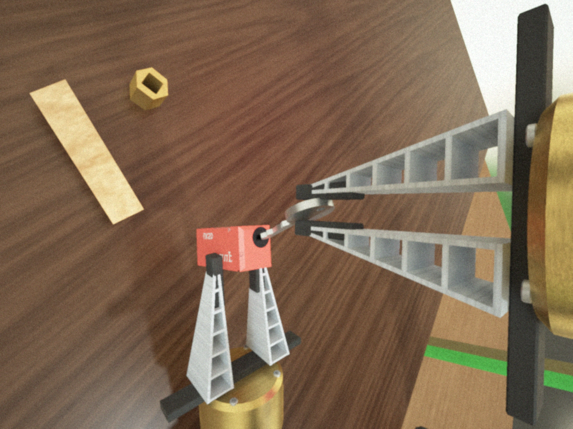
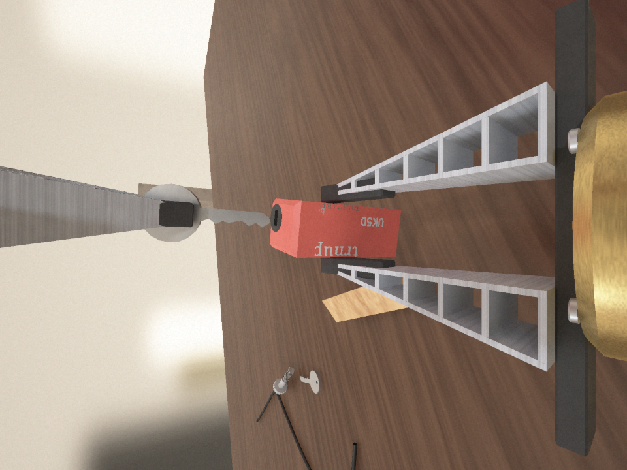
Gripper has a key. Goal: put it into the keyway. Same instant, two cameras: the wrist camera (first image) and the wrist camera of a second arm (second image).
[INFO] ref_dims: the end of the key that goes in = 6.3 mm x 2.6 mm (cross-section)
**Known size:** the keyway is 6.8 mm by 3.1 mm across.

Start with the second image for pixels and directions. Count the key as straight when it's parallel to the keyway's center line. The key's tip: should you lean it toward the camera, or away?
away
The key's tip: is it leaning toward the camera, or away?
toward
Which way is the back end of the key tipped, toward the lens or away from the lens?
Away from the lens
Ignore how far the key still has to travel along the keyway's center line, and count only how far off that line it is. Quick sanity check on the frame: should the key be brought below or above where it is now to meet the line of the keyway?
Above
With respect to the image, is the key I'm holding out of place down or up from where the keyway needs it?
down
